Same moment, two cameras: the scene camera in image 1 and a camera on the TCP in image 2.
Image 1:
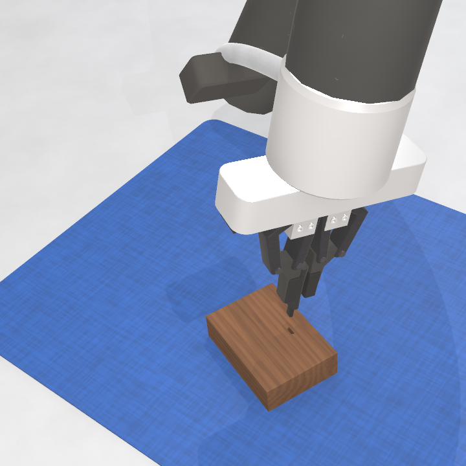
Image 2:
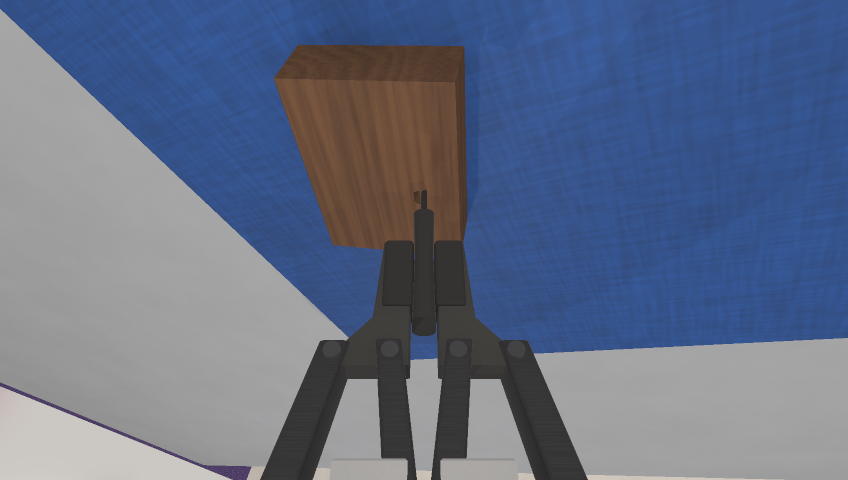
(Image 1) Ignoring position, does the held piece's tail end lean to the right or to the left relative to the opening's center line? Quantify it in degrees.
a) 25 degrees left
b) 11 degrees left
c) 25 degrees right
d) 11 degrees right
d
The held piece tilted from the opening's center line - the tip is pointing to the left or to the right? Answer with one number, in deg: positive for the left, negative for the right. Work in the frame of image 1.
11
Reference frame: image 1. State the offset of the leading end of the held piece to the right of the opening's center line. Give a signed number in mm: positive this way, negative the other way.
-0.6
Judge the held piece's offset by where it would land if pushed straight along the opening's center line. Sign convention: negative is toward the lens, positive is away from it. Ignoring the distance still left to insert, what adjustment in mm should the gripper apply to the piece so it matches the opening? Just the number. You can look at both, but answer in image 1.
-9.2
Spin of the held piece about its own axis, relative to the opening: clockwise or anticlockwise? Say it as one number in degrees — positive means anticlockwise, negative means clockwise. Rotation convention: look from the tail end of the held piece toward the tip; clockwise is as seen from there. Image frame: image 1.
-5
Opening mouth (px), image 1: (290, 331)
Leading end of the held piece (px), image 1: (288, 314)
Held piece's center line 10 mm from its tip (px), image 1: (291, 304)
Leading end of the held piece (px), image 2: (423, 194)
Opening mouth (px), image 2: (417, 197)
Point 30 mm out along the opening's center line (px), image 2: (399, 260)
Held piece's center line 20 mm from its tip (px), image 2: (423, 241)
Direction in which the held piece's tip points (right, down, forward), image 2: [0.00, -0.81, 0.59]
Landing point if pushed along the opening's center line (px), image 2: (427, 181)
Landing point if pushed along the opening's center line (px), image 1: (289, 320)
